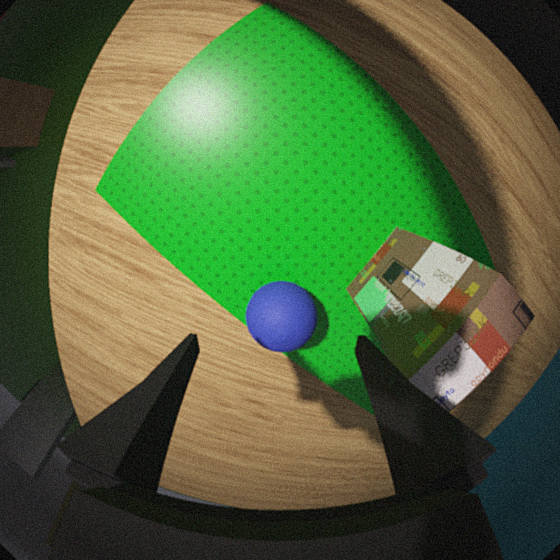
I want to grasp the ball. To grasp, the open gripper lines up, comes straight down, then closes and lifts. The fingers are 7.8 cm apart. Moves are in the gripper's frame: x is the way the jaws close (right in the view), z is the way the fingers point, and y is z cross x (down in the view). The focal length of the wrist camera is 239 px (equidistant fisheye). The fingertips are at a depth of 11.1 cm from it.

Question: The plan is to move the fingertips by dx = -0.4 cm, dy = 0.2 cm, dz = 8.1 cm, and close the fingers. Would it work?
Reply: No.

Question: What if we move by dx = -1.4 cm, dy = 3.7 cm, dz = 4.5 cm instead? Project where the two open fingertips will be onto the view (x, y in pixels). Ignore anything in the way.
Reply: (206, 345) and (312, 347)

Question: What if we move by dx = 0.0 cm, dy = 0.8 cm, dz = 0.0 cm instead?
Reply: (200, 353) and (353, 355)

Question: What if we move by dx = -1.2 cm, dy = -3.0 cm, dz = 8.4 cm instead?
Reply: (212, 243) and (313, 243)

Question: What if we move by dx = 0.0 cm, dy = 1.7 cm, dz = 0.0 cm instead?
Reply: (203, 367) and (350, 368)
